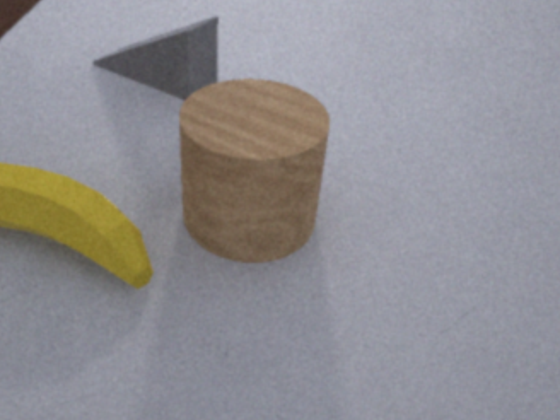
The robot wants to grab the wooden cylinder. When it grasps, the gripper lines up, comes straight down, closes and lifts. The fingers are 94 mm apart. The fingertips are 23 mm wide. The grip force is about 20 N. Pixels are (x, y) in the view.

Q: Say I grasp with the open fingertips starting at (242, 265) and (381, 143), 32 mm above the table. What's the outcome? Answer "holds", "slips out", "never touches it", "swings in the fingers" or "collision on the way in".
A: slips out
